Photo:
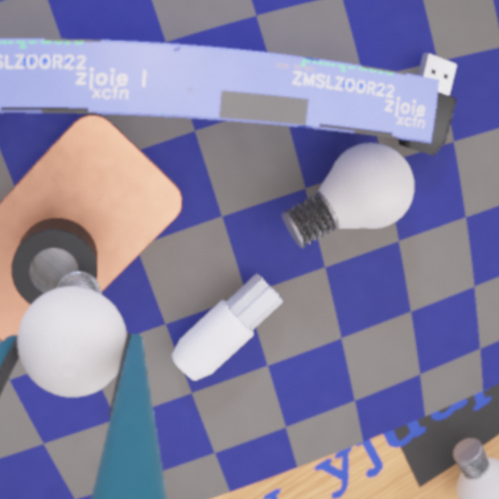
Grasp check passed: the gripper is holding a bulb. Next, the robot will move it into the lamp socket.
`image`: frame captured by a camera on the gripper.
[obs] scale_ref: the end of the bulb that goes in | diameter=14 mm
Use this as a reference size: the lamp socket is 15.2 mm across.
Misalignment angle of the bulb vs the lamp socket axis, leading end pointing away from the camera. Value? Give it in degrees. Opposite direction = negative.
-4.0
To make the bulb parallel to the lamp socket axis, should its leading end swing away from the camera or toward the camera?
away
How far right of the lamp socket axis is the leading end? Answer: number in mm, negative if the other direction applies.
8
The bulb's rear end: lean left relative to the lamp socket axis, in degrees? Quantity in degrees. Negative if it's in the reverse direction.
1.1
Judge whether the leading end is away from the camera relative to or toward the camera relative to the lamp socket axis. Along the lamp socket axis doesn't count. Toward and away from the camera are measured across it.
away
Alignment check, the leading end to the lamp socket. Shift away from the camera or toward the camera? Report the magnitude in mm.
toward, 4 mm
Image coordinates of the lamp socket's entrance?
(54, 272)
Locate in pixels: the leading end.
(78, 291)
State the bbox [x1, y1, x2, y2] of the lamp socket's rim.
[29, 248, 78, 295]
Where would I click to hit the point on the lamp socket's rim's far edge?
(51, 294)
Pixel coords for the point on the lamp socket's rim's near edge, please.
(57, 248)
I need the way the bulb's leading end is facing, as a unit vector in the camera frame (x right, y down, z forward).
[-0.13, -0.45, 0.89]
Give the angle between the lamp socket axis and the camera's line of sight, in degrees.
19.2 deg
